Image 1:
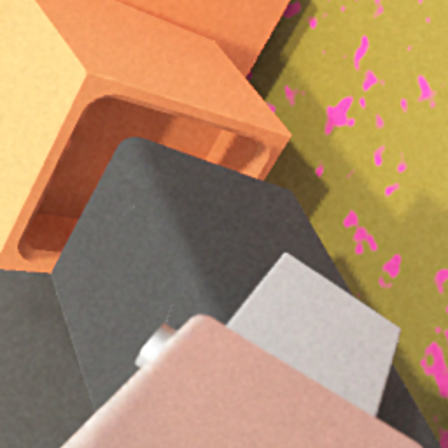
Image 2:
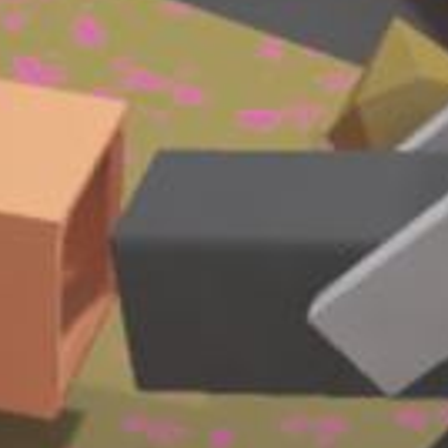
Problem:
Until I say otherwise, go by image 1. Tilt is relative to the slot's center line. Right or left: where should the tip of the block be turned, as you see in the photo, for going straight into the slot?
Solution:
left
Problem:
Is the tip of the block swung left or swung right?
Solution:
It's swung right.
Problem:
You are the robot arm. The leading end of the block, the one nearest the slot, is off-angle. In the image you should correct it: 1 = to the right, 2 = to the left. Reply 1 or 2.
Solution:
2
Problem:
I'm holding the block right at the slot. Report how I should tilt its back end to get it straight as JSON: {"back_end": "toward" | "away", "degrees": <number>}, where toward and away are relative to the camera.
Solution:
{"back_end": "away", "degrees": 8}
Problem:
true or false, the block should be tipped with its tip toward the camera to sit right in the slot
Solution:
true
